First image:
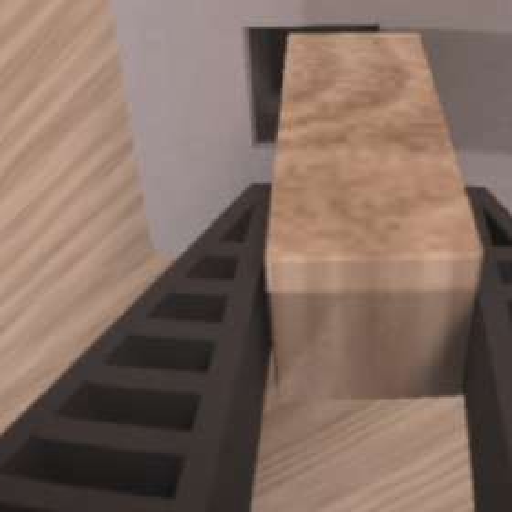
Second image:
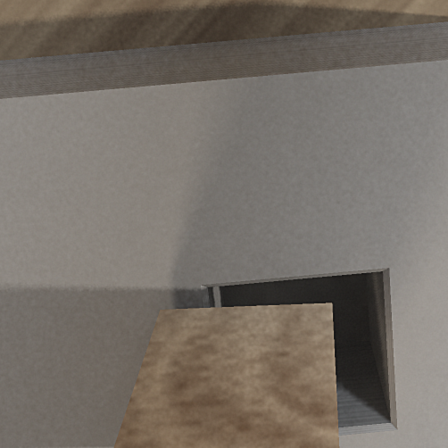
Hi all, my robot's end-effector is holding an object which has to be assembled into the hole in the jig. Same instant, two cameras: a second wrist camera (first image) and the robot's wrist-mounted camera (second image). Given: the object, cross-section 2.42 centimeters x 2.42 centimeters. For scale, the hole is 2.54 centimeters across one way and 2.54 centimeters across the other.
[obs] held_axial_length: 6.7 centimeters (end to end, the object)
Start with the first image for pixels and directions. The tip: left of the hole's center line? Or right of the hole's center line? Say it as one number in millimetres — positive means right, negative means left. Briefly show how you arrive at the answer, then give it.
Tip at (353, 90), hole at (315, 88)
Gap along the axis ≈ 3.0 mm
Pushed straight in, it lands at (353, 84)
Its miss has a component of 37.9 px right
Scale that way ≈ 5.1 px/mm
Offset = 37.9 / 5.1 = 7.4 mm
=> 7.4

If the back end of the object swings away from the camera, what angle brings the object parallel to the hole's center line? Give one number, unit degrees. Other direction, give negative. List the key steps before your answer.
If it were straight, the object would be seen about 26° from end-on
It's seen about 26° from end-on
Its back end leans 26 - 26 = 0°
=> 0

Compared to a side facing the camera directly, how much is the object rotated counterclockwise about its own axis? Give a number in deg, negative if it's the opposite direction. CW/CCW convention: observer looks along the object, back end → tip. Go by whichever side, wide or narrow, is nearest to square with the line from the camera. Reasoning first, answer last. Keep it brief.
Across its tip, its midline runs from (293, 91) to (413, 90)
Square to the camera, that would run from (293, 95) to (413, 85)
So it's rolled about 4° clockwise
=> -4

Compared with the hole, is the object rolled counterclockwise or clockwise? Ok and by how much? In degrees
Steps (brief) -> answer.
Across its tip, its midline runs from (293, 91) to (413, 90)
Matched to the hole, that would run from (293, 92) to (413, 88)
So it's rolled about 2° clockwise
=> clockwise, 2 deg

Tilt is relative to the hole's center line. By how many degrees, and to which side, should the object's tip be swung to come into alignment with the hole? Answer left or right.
3 degrees, right

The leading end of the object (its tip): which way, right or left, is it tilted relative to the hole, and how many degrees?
Left, 3°

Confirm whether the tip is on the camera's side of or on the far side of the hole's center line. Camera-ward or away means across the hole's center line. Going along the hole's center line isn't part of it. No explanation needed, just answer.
camera's side

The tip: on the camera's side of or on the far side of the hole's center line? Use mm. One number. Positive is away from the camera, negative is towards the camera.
-1.8
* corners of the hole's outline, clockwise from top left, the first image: (246, 29), (379, 27), (380, 144), (256, 144)
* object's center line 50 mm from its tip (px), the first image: (366, 249)
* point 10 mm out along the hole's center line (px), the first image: (311, 111)
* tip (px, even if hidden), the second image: (251, 380)
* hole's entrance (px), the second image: (302, 360)
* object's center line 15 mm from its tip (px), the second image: (245, 439)
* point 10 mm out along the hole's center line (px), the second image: (306, 395)
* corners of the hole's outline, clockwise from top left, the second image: (207, 289), (383, 273), (391, 425), (225, 441)
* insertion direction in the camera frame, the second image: [-0.05, -0.33, 0.94]
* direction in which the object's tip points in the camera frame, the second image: [0.01, -0.34, 0.94]
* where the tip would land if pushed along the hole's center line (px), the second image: (251, 369)
